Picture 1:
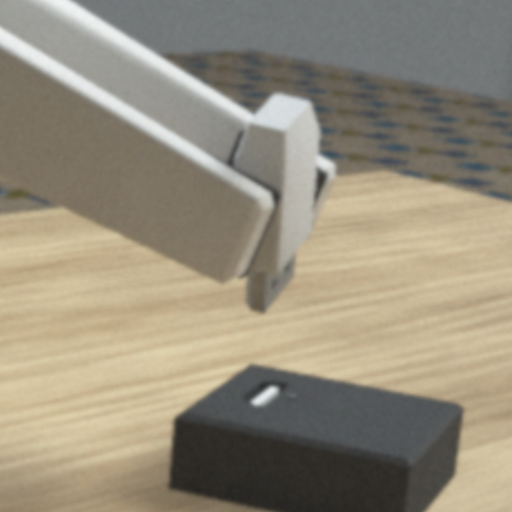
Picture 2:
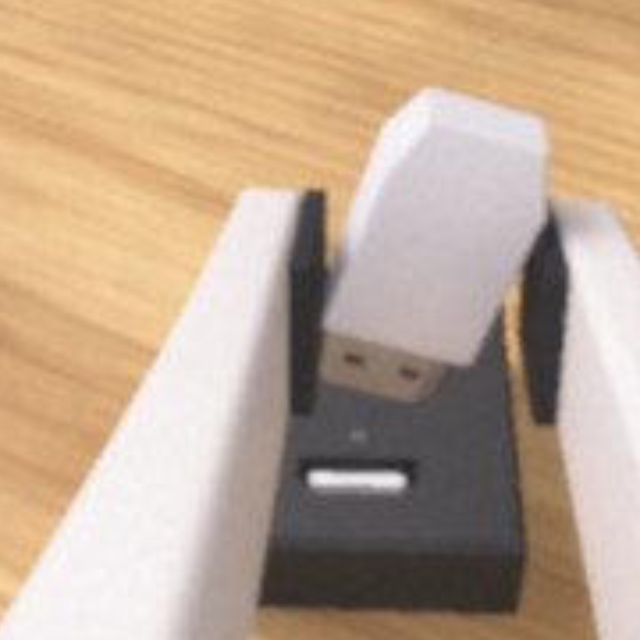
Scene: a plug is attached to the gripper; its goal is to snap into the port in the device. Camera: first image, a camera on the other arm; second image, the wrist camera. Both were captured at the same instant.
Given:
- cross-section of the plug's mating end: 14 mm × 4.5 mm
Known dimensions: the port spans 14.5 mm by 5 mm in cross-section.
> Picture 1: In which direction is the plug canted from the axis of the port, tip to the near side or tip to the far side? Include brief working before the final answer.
If it were straight, the plug would be seen about 75° from end-on
It's seen about 57° from end-on
Its tail end leans 75 - 57 = 18° to the near side, so its tip points to the far side
Answer: Far side

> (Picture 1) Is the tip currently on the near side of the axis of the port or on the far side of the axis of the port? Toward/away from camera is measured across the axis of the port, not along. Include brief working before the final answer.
Picture 1: tip at (267, 292), port at (264, 391)
Picture 2: tip at (370, 378), port at (357, 475)
Let g be the gap along the axis, d the offset away from picture 1's camera, and s the offset to the right in picture 1
s ≈ -1.0 mm
In picture 1 it looks 17.6 mm out along the axis: 0.95 g + 0.31 d = 17.6
In picture 2 it looks 1.3 mm across the axis (right is positive): -0.95 d - 0.3 s = 1.3
Solving: g = 18.9 mm, d = -1.1 mm
Answer: Near side

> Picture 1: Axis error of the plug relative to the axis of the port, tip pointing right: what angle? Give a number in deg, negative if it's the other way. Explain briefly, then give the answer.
Tip at (267, 292)
30 mm back along its center line: (278, 141)
If it were straight, that would be at (282, 124)
The difference has a component of 3.0 px left
At about 5.9 px/mm, that's 3.0 / 5.9 = 0.5 mm
Its tail end leans asin(0.5 / 30) = 1° that way, so its tip points right
Answer: 1
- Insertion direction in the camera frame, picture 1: [-0.07, 0.94, 0.32]
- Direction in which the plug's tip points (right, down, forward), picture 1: [-0.03, 0.80, 0.59]
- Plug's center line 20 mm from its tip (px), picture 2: (431, 243)
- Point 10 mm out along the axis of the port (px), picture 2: (357, 423)
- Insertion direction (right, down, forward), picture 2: [0.00, 0.78, 0.63]
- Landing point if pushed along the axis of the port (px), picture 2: (368, 479)
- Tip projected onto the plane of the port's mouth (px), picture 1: (258, 393)
